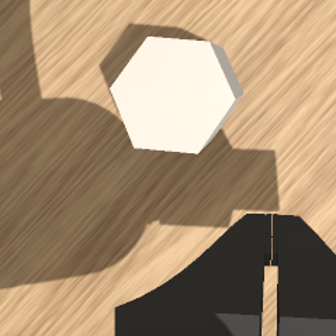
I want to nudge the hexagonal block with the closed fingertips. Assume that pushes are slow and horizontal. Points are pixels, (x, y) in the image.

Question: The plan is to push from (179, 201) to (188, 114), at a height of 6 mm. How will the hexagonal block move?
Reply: It slides along with almost no turn.
